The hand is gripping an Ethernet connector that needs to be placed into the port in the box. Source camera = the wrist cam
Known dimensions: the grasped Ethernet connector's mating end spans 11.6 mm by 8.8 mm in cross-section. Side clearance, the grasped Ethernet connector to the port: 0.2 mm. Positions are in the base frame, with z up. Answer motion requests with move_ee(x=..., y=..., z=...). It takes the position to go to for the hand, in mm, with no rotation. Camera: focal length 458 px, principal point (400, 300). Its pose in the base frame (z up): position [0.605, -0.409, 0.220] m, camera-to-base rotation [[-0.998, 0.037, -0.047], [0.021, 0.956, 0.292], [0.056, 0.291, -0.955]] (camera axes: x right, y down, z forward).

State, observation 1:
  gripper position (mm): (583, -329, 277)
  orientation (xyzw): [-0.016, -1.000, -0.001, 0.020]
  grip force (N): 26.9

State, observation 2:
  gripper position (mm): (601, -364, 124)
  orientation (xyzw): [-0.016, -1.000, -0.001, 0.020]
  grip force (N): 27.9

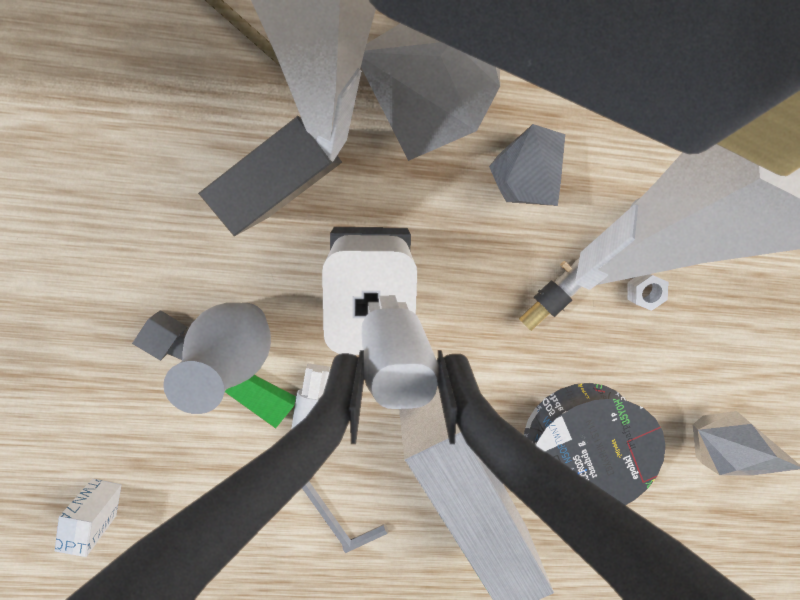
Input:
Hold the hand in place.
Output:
move_ee(x=601, y=-364, z=124)

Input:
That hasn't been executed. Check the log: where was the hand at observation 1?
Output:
(583, -329, 277)

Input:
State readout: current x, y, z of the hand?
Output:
(601, -364, 124)
